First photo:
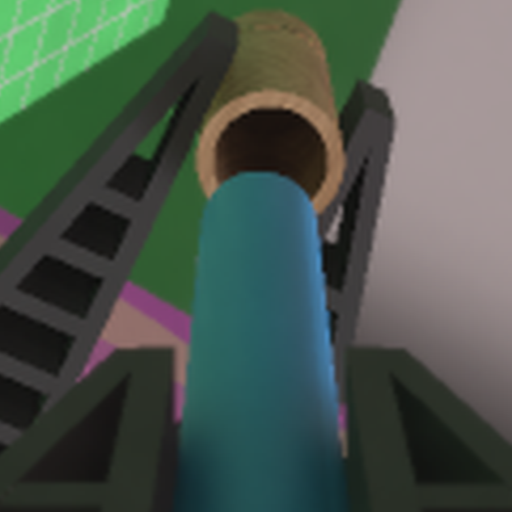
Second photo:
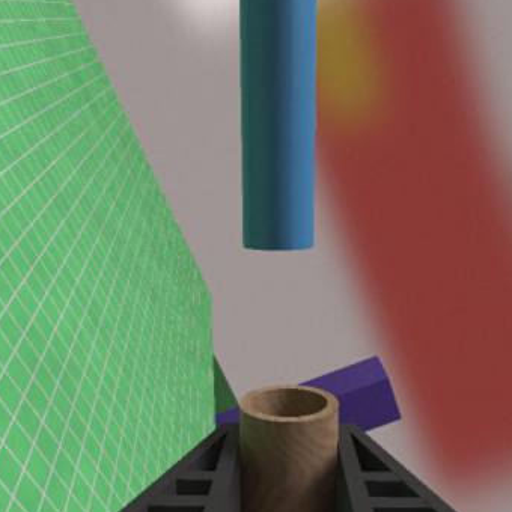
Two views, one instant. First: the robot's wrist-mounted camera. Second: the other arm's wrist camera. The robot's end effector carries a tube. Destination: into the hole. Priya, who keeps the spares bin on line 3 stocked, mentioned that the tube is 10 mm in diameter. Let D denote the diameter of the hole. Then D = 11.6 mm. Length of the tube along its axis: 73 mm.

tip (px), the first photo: (258, 226)
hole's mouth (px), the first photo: (270, 161)
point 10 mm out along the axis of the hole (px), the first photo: (271, 192)
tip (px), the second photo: (278, 246)
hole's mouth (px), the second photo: (288, 401)
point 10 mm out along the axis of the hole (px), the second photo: (288, 337)
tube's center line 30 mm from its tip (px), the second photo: (277, 14)
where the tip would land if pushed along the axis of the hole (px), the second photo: (278, 400)
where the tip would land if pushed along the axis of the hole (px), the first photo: (258, 151)
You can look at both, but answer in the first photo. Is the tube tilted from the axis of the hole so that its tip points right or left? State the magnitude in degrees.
0°
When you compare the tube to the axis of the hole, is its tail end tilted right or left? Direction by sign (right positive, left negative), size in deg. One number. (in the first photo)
0
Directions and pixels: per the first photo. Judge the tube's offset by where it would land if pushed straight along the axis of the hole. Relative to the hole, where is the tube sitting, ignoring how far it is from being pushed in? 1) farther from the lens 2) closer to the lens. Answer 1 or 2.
2
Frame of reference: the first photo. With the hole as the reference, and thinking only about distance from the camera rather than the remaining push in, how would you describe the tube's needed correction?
Further from the camera
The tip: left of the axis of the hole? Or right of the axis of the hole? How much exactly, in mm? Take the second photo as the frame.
left, 2 mm
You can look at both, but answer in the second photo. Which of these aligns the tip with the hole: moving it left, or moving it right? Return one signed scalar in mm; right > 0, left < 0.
2
